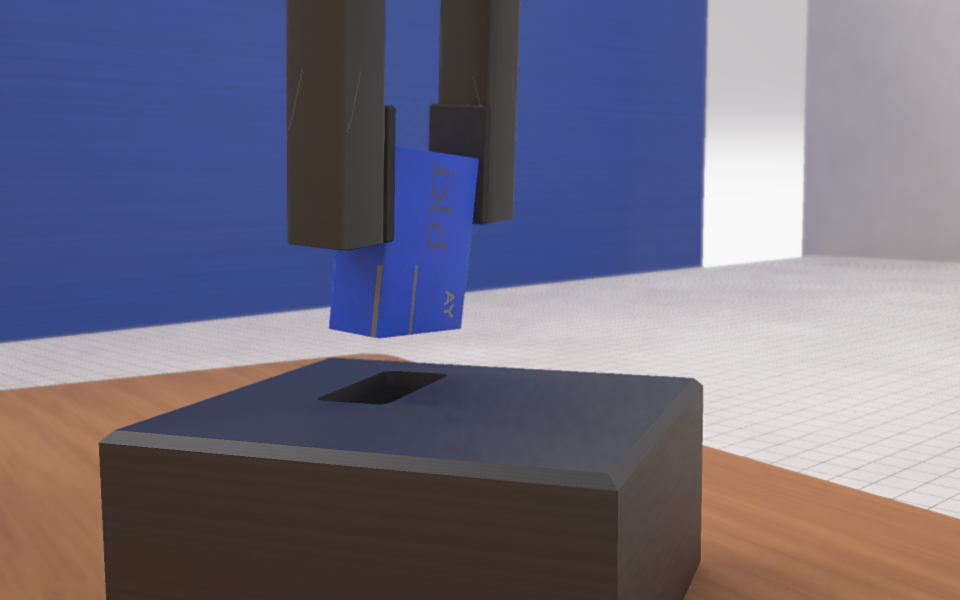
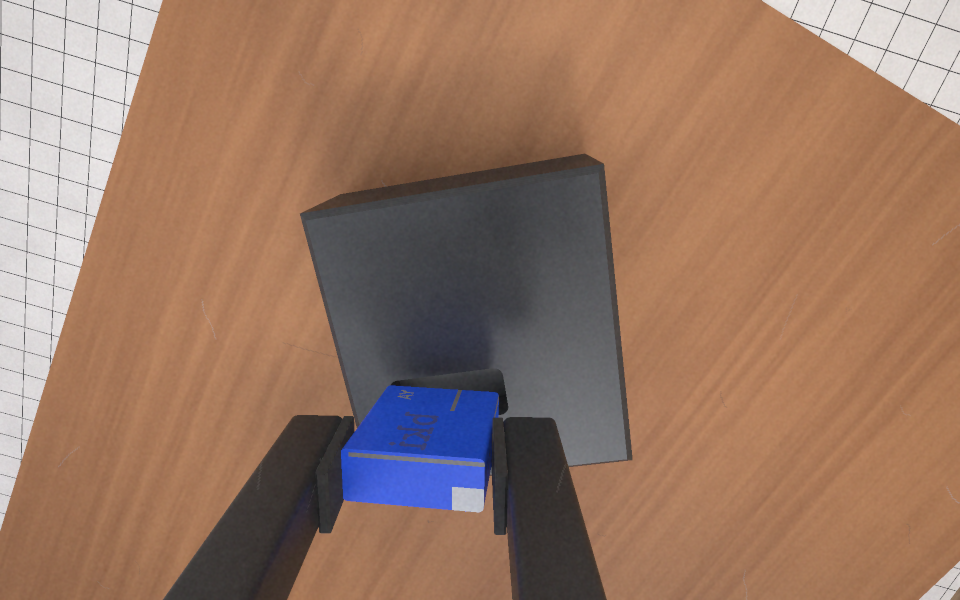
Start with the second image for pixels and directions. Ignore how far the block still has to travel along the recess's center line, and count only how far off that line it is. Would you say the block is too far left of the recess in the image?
Yes
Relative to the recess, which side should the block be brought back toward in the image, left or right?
Right
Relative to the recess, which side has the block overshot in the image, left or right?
Left
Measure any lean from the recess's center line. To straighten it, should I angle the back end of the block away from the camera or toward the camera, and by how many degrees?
Away from the camera, 4 degrees
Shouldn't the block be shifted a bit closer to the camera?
No
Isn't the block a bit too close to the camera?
Yes
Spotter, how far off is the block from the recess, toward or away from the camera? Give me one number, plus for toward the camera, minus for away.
+2.3 mm
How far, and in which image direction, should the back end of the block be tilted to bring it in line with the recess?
5° to the right
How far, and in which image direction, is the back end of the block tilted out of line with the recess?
5° to the left
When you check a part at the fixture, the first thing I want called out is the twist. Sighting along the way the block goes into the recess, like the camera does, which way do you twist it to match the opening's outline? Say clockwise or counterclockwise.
counterclockwise
